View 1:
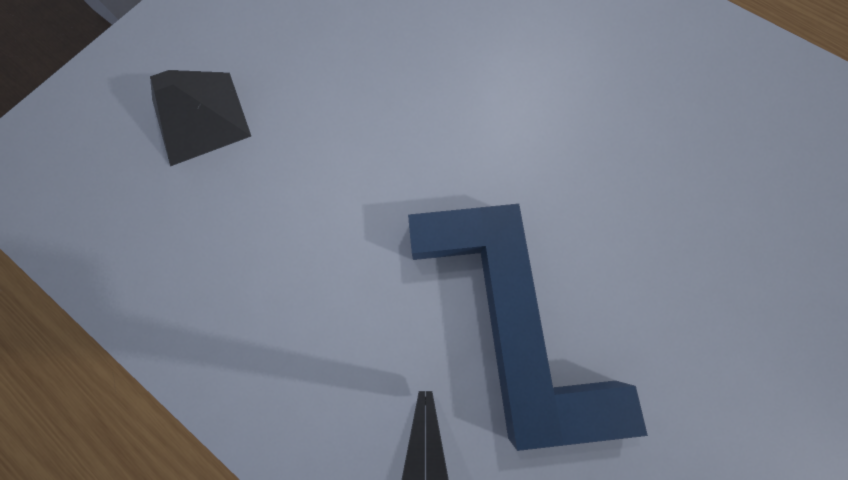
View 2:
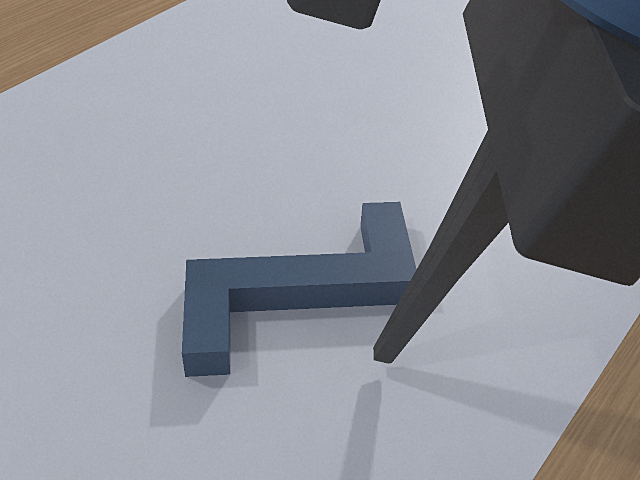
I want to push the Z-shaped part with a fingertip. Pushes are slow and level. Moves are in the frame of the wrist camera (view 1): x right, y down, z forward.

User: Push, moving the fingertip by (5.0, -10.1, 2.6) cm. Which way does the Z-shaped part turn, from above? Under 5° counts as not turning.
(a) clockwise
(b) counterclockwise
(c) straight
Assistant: a
